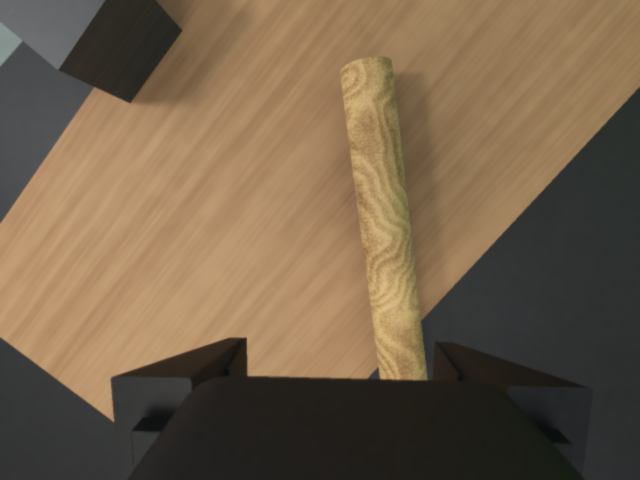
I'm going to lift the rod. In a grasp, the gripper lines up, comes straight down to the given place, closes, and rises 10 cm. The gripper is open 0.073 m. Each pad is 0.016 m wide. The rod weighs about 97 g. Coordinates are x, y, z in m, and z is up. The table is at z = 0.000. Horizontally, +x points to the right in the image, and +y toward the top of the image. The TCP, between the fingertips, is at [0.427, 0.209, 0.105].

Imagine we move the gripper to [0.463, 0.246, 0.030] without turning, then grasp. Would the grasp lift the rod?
No.
